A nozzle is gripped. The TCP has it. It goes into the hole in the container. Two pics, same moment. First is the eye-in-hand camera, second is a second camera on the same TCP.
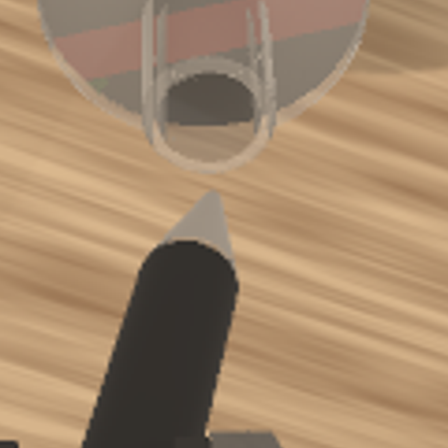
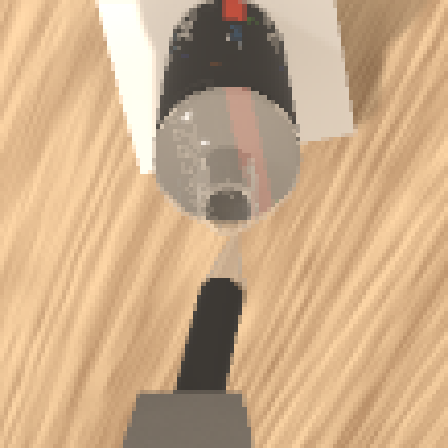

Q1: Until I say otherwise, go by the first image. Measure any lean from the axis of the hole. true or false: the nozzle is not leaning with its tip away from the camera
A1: false

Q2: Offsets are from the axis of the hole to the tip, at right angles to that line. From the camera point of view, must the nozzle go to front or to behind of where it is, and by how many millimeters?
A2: To front, 1 mm

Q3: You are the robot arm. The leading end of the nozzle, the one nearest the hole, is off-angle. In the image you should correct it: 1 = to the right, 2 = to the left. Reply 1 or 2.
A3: 2

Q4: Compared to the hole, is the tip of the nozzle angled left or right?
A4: Right.

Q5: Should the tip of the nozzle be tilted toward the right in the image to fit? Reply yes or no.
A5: no
